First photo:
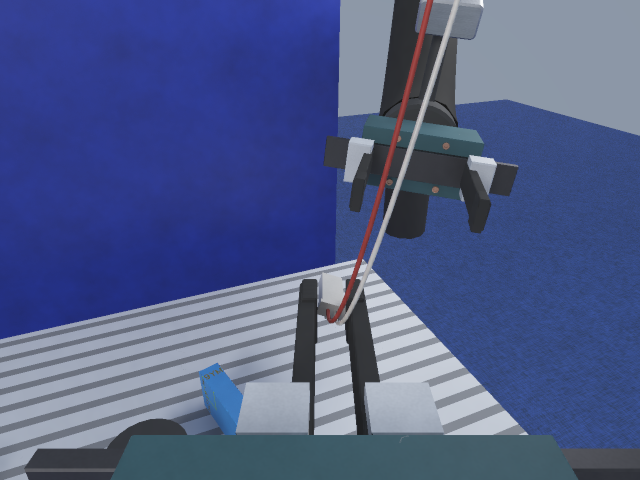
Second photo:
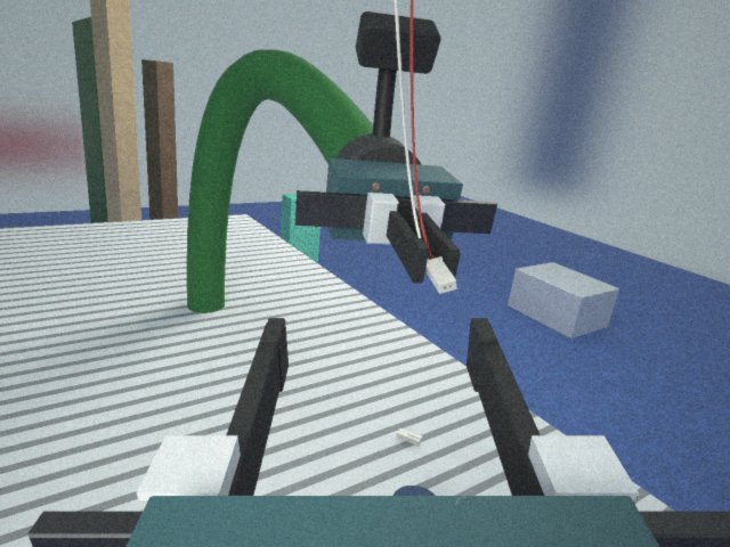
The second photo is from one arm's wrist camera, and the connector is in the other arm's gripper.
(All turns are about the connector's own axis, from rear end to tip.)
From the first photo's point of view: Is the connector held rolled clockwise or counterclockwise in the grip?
clockwise
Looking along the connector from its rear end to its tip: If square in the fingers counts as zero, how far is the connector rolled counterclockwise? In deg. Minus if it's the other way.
-18
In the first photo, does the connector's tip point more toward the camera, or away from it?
away
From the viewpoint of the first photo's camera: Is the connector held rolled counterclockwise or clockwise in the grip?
clockwise
